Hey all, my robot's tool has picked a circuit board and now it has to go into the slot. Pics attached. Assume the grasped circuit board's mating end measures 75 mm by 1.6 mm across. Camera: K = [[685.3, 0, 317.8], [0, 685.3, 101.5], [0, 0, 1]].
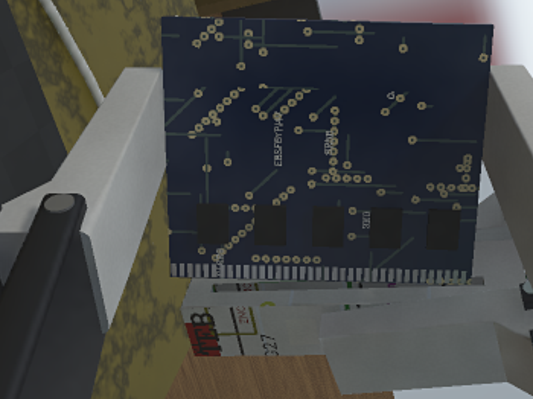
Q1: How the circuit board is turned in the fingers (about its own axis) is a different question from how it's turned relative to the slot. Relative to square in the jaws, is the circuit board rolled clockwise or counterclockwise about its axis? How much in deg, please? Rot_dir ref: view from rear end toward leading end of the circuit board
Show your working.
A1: Across its leading end, its midline runs from (177, 276) to (463, 283)
Square in the fingers, that would run from (176, 277) to (463, 282)
So it's rolled about 1° clockwise
Answer: 1 degree clockwise

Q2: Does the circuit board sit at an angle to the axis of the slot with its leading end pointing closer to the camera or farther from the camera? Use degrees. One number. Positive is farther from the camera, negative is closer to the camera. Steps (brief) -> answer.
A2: If it were straight, the circuit board would be seen about 48° from end-on
It's seen about 61° from end-on
Its rear end leans 61 - 48 = 13° farther from the camera, so its leading end points closer to the camera
Answer: -13

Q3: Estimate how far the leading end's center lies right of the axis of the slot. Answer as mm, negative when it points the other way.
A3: -5.9

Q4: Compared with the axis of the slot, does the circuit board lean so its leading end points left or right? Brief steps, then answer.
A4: Leading end at (320, 279)
50 mm back along its center line: (325, 86)
If it were straight, that would be at (291, 105)
The difference has a component of 37.2 px right
At about 4.46 px/mm, that's 37.2 / 4.46 = 8.3 mm
Its rear end leans asin(8.3 / 50) = 10° that way, so its leading end points left
Answer: Left

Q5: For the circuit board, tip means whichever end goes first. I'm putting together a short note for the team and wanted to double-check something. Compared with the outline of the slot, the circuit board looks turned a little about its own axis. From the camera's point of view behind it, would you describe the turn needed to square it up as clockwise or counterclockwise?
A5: Clockwise

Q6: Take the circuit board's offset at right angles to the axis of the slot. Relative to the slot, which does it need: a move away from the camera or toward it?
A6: away

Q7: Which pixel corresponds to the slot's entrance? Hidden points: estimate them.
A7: (343, 284)

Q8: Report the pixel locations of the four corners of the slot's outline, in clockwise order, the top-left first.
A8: (213, 283), (483, 276), (484, 285), (210, 292)

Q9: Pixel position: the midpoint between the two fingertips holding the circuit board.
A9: (324, 108)

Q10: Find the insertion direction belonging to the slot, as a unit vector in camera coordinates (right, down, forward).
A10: [0.13, 0.88, 0.46]

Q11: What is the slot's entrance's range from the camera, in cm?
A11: 19.9 cm

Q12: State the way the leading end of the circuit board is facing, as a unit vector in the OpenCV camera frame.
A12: [-0.02, 0.97, 0.26]

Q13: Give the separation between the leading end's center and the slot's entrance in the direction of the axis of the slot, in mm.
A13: 15.9

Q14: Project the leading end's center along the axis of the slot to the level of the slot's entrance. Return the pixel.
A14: (328, 325)

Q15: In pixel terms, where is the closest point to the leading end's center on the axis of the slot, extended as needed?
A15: (337, 240)
